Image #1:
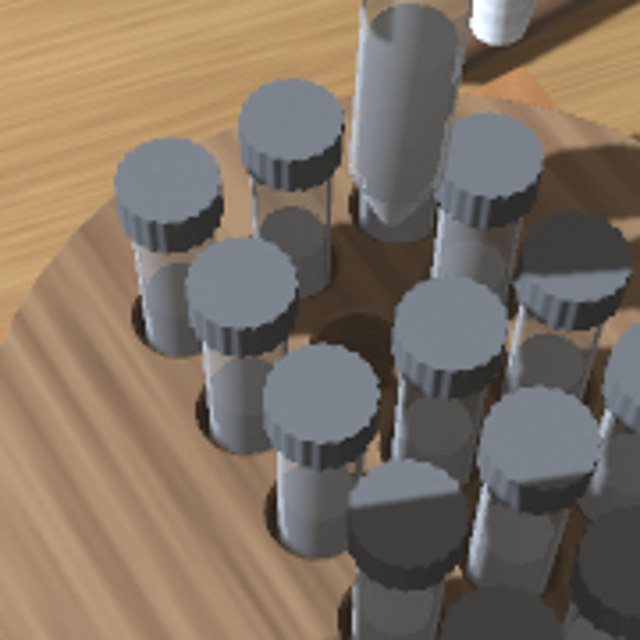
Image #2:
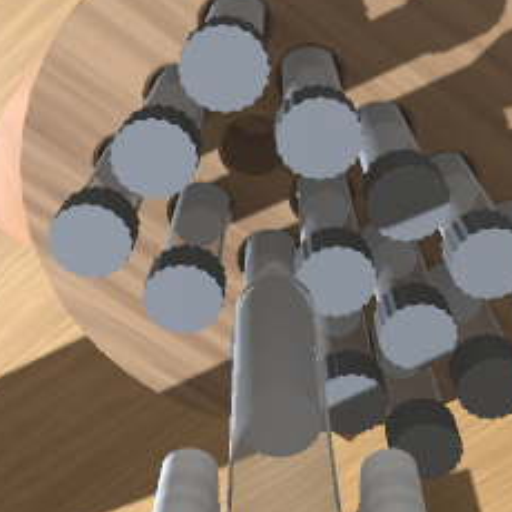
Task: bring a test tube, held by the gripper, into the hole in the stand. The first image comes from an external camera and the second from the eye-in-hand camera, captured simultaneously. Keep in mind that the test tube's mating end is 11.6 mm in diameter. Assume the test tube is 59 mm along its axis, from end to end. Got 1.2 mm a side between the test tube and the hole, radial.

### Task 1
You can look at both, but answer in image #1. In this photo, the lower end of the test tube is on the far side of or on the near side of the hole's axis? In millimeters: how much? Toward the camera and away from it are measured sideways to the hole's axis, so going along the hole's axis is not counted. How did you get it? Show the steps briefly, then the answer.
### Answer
Image #1: tip at (391,216), hole at (360,349)
Image #2: tip at (273,269), hole at (254,148)
Let g be the gap along the axis, d the offset away from image #1's camera, and s the offset to the right in image #1
s ≈ 2.9 mm
In image #1 it looks 16.9 mm out along the axis: 0.52 g + 0.85 d - 0.01 s = 16.9
In image #2 it looks 19.3 mm out along the axis: 0.38 g - 0.86 d - 0.33 s = 19.3
Solving: g = 41.3 mm, d = -5.3 mm
So: near side, 5.3 mm
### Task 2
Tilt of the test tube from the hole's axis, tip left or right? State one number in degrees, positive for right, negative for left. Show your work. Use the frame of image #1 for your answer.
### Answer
Tip at (391,216)
30 mm back along its center line: (410,55)
If it were straight, that would be at (404,53)
The difference has a component of 6.7 px right
At about 9.15 px/mm, that's 6.7 / 9.15 = 0.7 mm
Its rear end leans asin(0.7 / 30) = 1° that way, so its tip points left
So: -1
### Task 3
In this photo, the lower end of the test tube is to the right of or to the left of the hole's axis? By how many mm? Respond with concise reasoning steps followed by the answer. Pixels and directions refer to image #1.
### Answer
Tip at (391,216), hole at (360,349)
Gap along the axis ≈ 40.8 mm
Pushed straight in, it lands at (378,381)
Its miss has a component of 19.7 px right
Scale that way ≈ 6.8 px/mm
Offset = 19.7 / 6.8 = 2.9 mm
So: right, 2.9 mm
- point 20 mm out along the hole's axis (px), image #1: (365,273)
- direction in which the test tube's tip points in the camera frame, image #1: [0.00, 0.48, 0.88]
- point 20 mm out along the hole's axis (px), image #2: (251,188)
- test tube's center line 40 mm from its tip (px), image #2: (282,475)
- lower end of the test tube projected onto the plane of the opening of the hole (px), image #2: (273,166)
